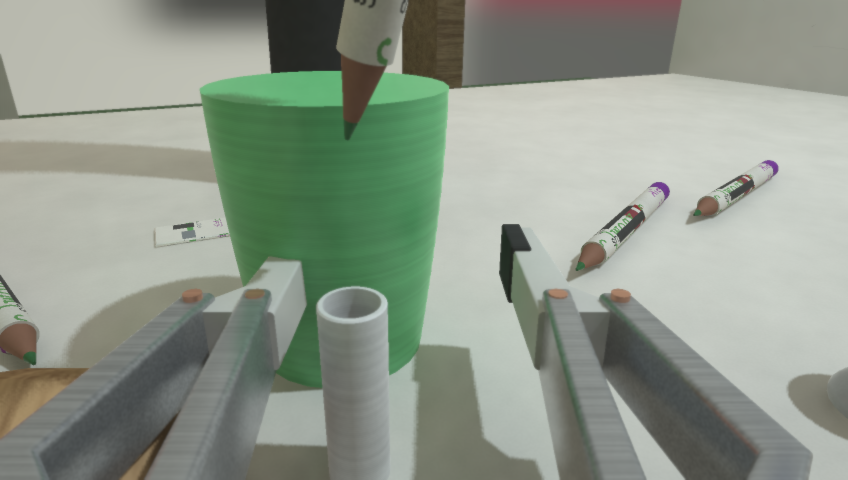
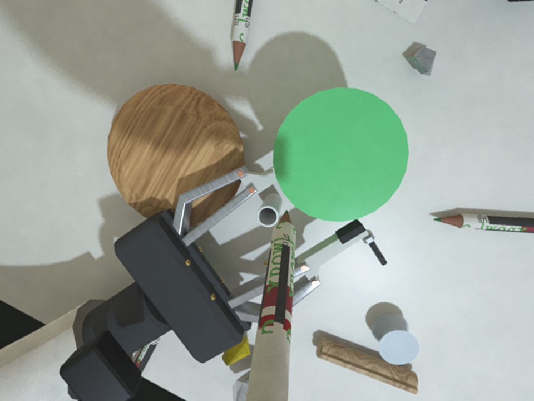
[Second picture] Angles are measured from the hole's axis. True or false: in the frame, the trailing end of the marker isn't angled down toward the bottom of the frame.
False

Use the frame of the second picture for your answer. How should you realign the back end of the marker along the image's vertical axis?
Tilt it up

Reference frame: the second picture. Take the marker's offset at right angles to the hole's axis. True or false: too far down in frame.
False

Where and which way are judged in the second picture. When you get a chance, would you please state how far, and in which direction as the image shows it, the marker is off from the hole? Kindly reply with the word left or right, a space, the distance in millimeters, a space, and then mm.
right 16 mm

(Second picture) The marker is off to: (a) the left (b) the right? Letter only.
b

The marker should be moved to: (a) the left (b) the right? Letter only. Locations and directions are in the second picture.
a
